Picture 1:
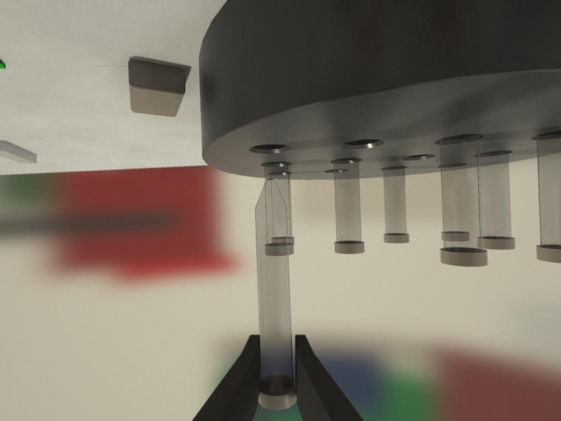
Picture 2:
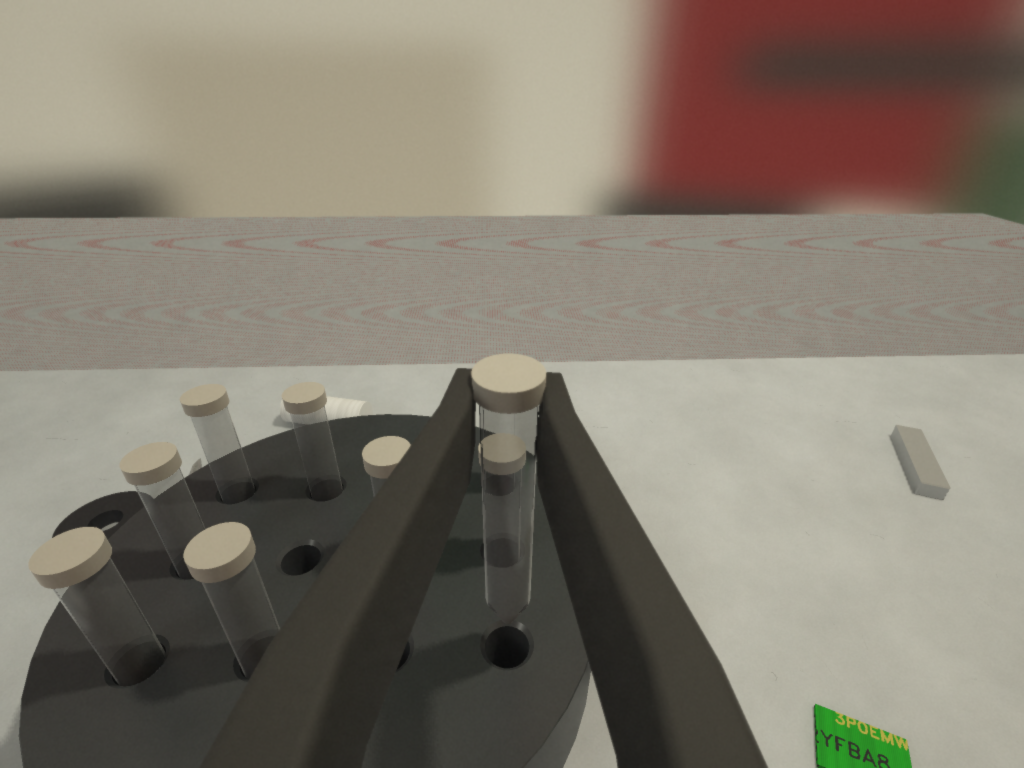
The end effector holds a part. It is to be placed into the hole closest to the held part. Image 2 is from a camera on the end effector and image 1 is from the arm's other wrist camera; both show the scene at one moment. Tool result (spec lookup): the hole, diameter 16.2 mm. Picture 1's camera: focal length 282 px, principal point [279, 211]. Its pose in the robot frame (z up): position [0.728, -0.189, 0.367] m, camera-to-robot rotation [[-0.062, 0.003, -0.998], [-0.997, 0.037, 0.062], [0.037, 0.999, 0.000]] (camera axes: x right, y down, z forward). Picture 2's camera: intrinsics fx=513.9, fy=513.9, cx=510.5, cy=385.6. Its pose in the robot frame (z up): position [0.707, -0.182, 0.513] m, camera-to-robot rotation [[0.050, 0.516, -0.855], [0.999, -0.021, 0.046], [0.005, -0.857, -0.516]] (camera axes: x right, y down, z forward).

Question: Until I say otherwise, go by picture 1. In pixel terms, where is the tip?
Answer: [269, 179]
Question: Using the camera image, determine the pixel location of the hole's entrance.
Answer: [269, 149]
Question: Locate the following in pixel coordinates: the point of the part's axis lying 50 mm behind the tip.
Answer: [273, 286]
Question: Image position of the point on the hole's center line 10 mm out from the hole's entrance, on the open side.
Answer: [270, 170]
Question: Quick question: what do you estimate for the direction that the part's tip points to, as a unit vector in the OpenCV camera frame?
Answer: [-0.04, -1.00, 0.03]
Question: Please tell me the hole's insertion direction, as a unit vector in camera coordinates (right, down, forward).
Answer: [-0.04, -1.00, 0.00]
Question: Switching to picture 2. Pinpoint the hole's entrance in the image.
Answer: [507, 643]
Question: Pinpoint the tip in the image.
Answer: [507, 619]
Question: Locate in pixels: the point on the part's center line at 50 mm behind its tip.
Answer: [508, 518]
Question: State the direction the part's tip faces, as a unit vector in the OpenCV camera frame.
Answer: [-0.01, 0.84, 0.55]
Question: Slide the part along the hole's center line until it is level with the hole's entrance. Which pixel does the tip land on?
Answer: [507, 643]
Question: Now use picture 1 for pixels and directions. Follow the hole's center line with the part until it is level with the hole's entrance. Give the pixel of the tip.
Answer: [268, 149]
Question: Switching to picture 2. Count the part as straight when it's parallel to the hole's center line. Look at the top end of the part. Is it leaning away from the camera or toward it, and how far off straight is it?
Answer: Toward the camera, 2 degrees
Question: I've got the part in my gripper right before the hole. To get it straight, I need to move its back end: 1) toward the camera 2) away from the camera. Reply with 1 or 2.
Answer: 2
